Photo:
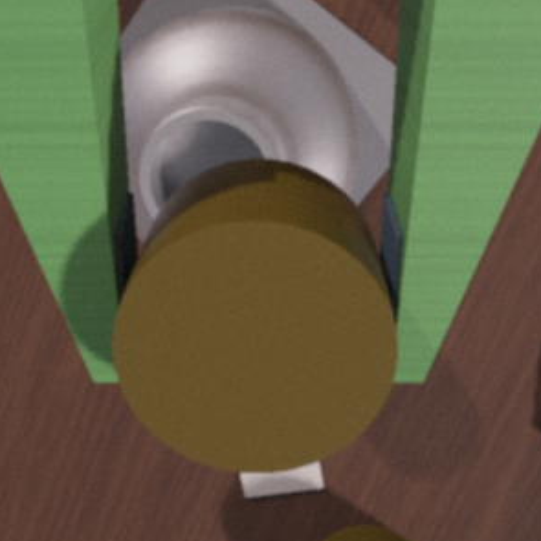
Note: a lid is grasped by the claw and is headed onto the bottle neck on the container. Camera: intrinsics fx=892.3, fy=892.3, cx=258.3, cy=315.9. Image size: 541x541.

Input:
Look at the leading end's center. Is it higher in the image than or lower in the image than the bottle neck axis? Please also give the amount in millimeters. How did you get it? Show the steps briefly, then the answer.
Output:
Leading end at [260, 272], bottle neck at [209, 181]
Gap along the axis ≈ 44.0 mm
Pushed straight on, it lands at [275, 201]
Its miss has a component of 18.8 px down in the image
Scale that way ≈ 5.06 px/mm
Offset = 18.8 / 5.06 = 3.7 mm
So: Lower, 3.7 mm
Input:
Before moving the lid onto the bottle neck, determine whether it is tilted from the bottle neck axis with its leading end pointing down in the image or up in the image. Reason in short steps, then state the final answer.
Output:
Leading end at [260, 272]
20 mm back along its center line: [256, 332]
If it were straight, that would be at [250, 321]
The difference has a component of 11.0 px down in the image
At about 7.24 px/mm, that's 11.0 / 7.24 = 1.5 mm
Its tail end leans asin(1.5 / 20) = 4° that way, so its leading end points up in the image
So: Up
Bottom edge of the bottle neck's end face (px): [210, 248]
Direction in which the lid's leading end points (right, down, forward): [0.03, -0.43, 0.90]
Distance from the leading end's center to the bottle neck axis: 13.3 mm
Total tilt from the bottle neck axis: 5°
